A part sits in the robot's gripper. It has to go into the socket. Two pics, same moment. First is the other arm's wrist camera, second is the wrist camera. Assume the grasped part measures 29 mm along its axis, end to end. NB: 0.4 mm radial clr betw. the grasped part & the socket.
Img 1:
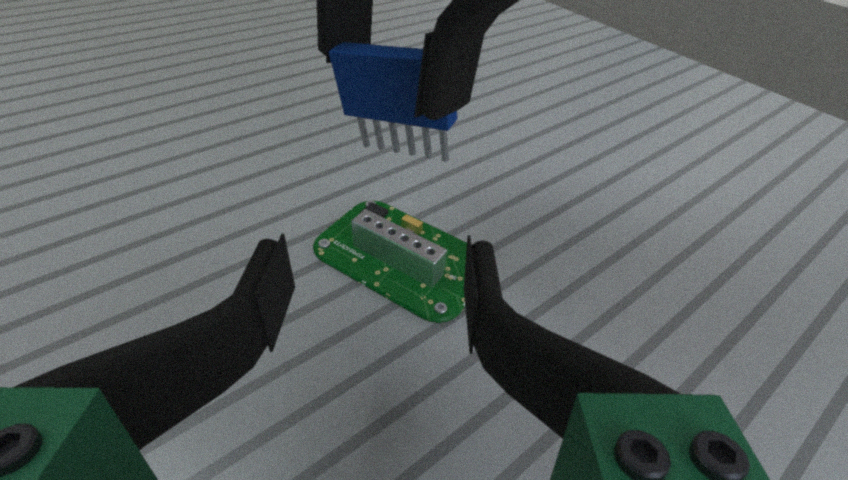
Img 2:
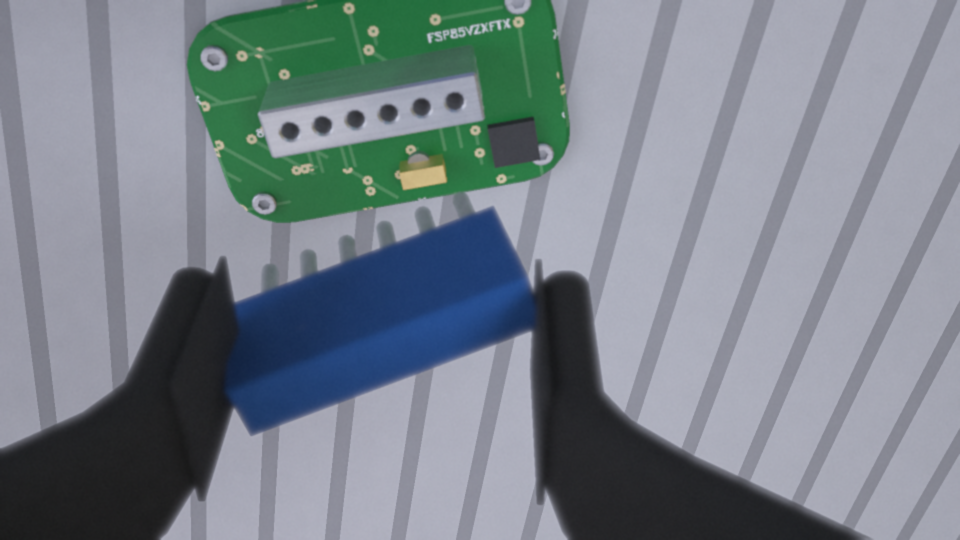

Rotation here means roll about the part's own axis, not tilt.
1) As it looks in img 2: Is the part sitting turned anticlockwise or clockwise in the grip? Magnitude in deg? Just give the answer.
anticlockwise, 18°

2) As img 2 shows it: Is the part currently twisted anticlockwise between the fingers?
yes

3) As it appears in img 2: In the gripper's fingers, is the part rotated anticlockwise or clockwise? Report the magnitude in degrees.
anticlockwise, 18°

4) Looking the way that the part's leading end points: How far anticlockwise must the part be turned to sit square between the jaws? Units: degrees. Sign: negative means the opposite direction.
-18
